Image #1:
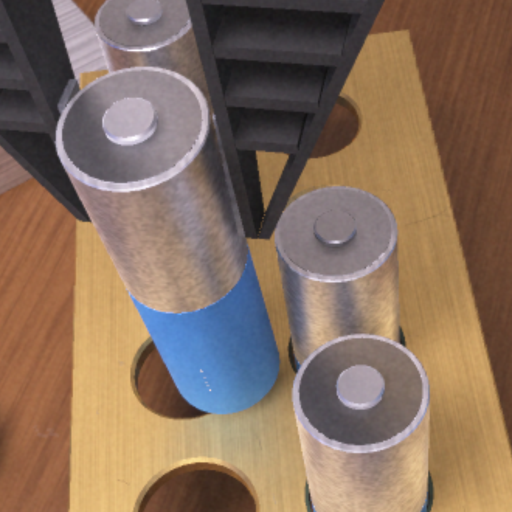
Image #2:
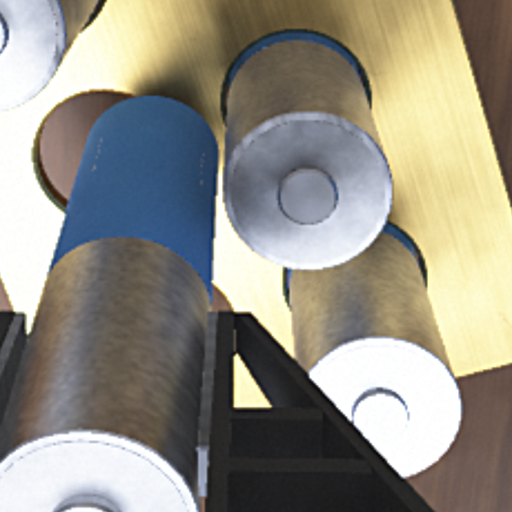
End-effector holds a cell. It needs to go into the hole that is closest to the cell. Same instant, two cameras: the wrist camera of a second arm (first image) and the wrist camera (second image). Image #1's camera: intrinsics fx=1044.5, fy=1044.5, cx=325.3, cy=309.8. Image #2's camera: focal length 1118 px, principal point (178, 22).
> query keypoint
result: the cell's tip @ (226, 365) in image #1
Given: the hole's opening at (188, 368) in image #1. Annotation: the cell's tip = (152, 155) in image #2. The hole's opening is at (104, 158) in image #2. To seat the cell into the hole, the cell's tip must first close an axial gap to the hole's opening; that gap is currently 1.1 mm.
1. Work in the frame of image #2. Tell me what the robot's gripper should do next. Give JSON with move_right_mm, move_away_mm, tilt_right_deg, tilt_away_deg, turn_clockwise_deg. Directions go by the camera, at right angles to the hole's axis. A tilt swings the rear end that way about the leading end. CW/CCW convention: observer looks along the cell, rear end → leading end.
{"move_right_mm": -6.2, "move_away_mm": 2.8, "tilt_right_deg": -2, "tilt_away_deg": -6, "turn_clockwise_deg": 0}
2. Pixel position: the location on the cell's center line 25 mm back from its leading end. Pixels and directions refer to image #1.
(198, 293)
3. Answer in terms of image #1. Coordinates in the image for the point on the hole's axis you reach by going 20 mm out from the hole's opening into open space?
(166, 300)
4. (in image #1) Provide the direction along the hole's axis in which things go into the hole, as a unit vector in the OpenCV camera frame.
[0.07, 0.57, 0.82]
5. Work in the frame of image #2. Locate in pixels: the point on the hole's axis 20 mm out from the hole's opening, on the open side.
(83, 218)
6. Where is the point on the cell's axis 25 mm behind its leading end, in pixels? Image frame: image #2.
(135, 256)
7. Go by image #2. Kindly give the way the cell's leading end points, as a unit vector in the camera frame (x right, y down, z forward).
[0.06, -0.35, 0.94]
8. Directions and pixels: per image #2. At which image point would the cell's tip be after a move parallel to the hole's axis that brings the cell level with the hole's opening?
(153, 153)
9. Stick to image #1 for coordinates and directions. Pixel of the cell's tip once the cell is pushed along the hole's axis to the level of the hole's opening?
(227, 368)
